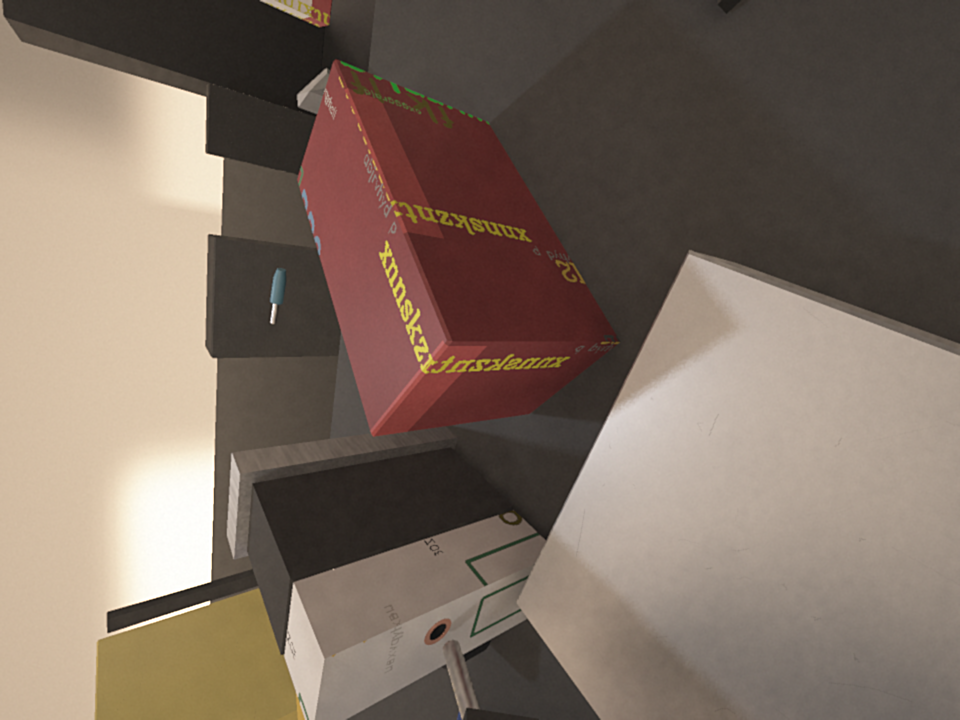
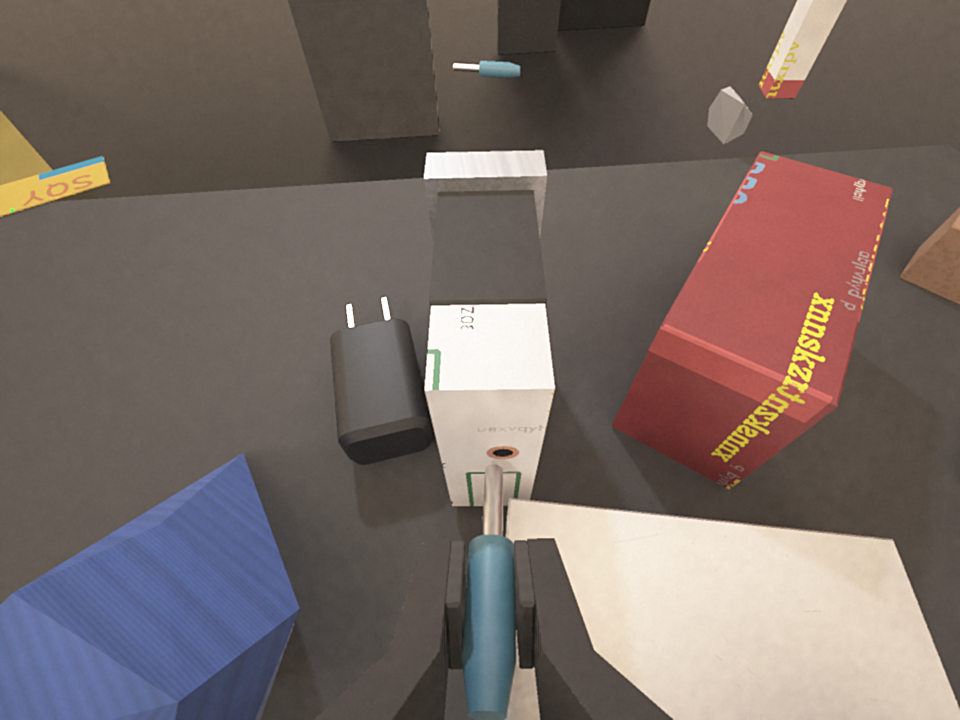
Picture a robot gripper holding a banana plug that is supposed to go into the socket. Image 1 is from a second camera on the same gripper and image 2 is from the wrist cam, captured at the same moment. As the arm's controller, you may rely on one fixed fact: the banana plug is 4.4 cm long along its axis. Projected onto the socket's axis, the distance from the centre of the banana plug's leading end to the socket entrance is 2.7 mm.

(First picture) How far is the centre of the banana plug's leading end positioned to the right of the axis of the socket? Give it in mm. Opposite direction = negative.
+0.7

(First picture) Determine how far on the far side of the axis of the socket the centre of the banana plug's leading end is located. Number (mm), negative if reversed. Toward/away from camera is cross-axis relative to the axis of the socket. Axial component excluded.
+2.8

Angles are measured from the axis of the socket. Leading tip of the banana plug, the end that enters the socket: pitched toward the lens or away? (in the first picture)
Away

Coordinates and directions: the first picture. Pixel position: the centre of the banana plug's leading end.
(450, 644)

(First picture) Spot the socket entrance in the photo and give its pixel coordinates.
(437, 631)

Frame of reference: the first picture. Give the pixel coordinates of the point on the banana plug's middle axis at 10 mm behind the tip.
(463, 689)

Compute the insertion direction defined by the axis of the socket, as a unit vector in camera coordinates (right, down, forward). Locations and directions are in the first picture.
[-0.59, -0.38, 0.71]

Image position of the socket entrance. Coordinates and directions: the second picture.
(502, 452)

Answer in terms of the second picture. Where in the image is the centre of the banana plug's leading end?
(494, 468)

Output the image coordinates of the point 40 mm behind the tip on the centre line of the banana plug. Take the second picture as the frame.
(488, 686)

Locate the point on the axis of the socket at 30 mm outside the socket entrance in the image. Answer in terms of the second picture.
(508, 608)

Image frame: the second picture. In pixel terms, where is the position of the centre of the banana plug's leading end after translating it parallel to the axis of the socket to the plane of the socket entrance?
(493, 456)

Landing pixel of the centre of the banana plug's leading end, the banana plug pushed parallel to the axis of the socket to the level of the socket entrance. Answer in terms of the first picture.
(443, 634)
